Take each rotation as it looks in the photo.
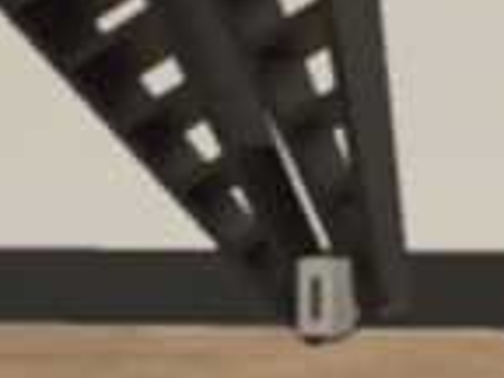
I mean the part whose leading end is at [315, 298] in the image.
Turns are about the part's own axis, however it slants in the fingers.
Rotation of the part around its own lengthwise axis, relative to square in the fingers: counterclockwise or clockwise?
clockwise
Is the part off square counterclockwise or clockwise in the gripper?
clockwise
